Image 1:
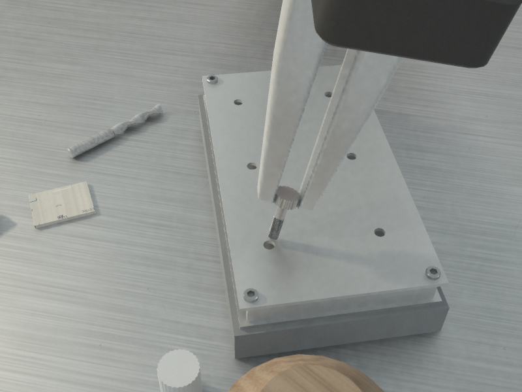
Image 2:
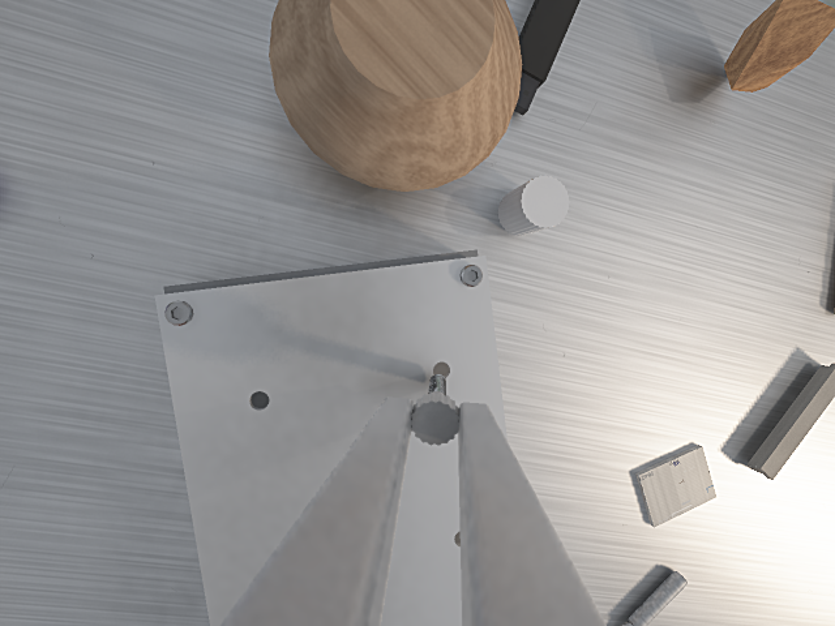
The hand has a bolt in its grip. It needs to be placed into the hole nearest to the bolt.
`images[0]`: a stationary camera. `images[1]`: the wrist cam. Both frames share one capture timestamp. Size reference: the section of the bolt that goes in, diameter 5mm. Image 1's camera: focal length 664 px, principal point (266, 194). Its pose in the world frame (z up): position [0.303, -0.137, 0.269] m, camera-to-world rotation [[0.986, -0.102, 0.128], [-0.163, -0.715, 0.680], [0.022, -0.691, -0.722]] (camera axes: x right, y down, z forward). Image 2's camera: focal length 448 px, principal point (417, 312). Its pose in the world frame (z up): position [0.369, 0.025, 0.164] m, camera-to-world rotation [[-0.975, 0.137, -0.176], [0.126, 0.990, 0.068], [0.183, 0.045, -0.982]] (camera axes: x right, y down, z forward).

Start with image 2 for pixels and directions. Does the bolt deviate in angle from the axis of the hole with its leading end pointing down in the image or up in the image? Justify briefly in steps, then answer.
Leading end at (438, 381)
20 mm back along its center line: (435, 414)
If it were straight, that would be at (456, 397)
The difference has a component of 17.9 px down in the image
At about 3.98 px/mm, that's 17.9 / 3.98 = 4.5 mm
Its tail end leans asin(4.5 / 20) = 13° that way, so its leading end points up in the image
=> Up
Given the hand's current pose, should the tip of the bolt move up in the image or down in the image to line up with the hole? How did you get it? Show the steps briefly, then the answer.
Leading end at (438, 381), hole at (441, 370)
Gap along the axis ≈ 2.3 mm
Pushed straight in, it lands at (436, 379)
Its miss has a component of 9.0 px down in the image
Scale that way ≈ 3.34 px/mm
Offset = 9.0 / 3.34 = 2.7 mm
=> Up
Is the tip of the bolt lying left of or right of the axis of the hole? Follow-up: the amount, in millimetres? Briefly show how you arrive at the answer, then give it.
Leading end at (438, 381), hole at (441, 370)
Gap along the axis ≈ 2.3 mm
Pushed straight in, it lands at (436, 379)
Its miss has a component of 5.3 px left
Scale that way ≈ 3.28 px/mm
Offset = 5.3 / 3.28 = 1.6 mm
=> 1.6 mm left
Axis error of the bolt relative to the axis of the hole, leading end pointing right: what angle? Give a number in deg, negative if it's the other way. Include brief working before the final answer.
Leading end at (438, 381)
20 mm back along its center line: (435, 414)
If it were straight, that would be at (456, 397)
The difference has a component of 19.5 px left
At about 3.91 px/mm, that's 19.5 / 3.91 = 5.0 mm
Its tail end leans asin(5.0 / 20) = 14° that way, so its leading end points right
=> 14
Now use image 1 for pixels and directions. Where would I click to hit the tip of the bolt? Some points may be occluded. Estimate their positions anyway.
(272, 237)
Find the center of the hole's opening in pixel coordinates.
(269, 244)
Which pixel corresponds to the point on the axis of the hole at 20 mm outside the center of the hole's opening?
(270, 215)
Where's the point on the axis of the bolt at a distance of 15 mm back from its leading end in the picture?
(281, 210)
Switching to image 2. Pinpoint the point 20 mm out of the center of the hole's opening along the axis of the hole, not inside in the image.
(460, 384)
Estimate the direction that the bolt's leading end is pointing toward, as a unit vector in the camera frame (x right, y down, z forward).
[0.07, -0.27, 0.96]
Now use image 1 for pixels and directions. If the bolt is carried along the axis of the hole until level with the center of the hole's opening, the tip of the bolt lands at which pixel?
(272, 240)
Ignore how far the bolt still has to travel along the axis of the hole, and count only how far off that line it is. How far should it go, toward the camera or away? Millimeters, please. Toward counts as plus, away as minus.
+2.8 mm
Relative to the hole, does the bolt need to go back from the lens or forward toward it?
Forward toward the lens, 2.8 mm.
